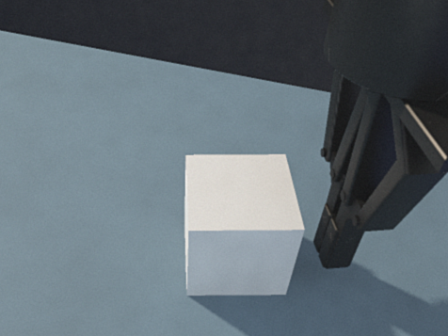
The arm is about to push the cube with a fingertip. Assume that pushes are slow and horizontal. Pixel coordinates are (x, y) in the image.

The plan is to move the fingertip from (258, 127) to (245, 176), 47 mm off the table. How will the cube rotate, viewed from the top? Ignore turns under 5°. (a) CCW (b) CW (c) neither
c
